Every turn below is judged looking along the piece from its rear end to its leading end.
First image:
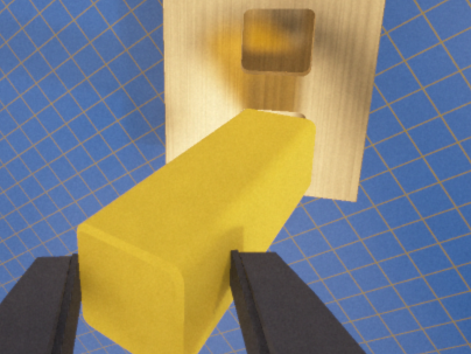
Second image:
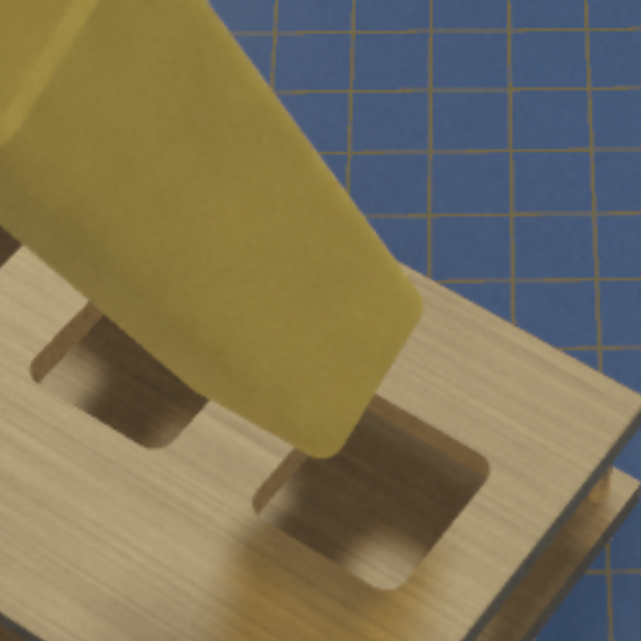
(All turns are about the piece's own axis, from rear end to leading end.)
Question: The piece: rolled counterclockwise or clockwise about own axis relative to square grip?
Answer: clockwise
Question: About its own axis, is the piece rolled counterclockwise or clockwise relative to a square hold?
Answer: clockwise
